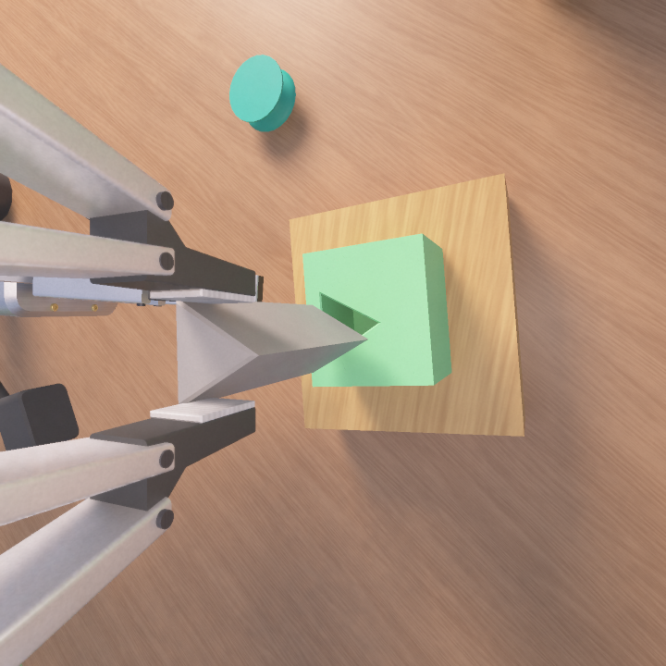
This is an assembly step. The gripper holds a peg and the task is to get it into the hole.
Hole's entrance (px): (340, 325)
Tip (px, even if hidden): (331, 338)
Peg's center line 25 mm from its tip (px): (311, 341)
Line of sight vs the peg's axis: 24 degrees
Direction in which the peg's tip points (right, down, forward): [0.42, -0.03, 0.91]
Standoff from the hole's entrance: 0.87 cm
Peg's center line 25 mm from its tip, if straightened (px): (310, 341)
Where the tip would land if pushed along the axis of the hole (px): (338, 338)
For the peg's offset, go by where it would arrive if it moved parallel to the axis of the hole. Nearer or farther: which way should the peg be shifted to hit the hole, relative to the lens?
Nearer
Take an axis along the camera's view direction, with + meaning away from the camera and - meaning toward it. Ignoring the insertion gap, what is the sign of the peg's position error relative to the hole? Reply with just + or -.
+
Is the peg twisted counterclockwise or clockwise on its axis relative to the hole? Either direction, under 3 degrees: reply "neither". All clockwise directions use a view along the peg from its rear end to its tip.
Clockwise
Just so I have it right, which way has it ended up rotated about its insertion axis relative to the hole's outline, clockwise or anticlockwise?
Clockwise
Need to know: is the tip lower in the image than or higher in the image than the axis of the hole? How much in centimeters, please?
0.69 cm lower
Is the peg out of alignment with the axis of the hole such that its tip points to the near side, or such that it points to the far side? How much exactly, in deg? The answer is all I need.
1 degree to the far side
